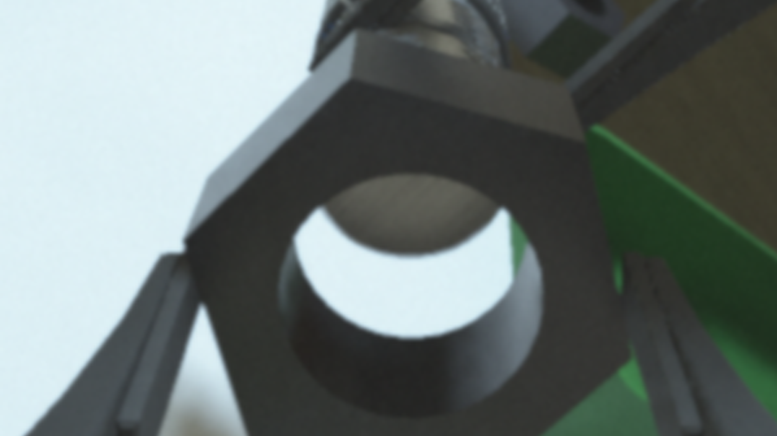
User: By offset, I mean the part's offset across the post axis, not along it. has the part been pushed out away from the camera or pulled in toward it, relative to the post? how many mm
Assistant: pushed out away from the camera, 5.8 mm

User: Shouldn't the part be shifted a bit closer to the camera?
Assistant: Yes
